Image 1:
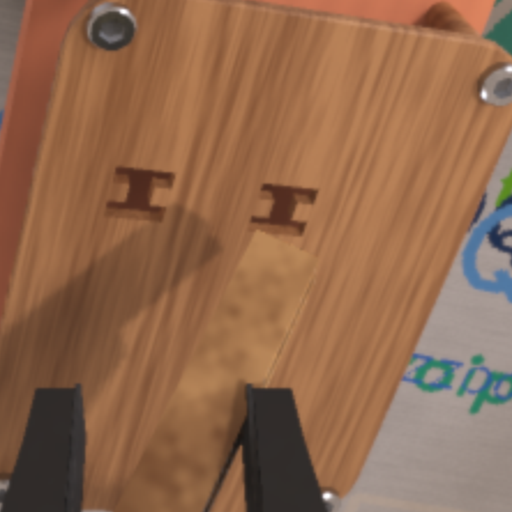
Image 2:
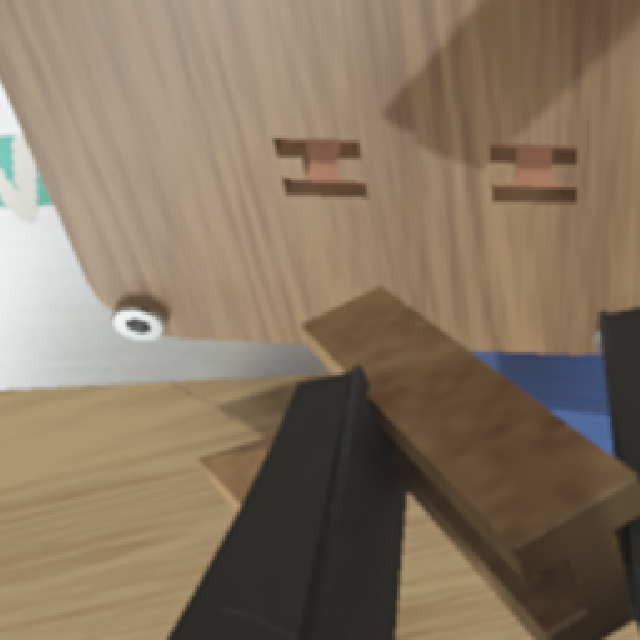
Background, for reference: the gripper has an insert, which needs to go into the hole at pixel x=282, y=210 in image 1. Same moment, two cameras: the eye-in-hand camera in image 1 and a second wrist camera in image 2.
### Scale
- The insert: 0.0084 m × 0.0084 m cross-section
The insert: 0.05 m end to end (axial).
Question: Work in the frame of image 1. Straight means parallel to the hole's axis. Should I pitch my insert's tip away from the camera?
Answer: Yes.

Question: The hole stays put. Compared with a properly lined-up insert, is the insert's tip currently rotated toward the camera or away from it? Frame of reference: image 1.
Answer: The tip is rotated 18° toward the camera.

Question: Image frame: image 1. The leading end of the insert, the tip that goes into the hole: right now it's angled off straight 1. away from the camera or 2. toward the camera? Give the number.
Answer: 2

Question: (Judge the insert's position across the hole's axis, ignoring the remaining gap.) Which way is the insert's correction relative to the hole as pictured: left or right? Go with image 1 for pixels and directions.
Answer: Right

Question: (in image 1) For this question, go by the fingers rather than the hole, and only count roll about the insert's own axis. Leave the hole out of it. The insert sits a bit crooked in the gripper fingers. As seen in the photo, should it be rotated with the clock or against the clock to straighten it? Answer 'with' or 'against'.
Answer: with

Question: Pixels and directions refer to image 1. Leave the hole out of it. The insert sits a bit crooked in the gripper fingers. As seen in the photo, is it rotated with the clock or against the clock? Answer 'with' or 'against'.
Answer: against

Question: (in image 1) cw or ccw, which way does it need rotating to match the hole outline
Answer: cw

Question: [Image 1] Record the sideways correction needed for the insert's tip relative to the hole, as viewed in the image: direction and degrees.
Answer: Left, 44°

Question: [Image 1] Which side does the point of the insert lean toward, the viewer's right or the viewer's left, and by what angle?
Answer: The viewer's right, 44°

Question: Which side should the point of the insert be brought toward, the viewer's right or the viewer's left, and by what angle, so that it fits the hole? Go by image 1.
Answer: The viewer's left, 44°

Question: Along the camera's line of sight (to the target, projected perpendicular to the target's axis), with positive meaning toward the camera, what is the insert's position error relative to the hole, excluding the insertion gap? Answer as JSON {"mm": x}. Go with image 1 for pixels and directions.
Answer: {"mm": 7.6}
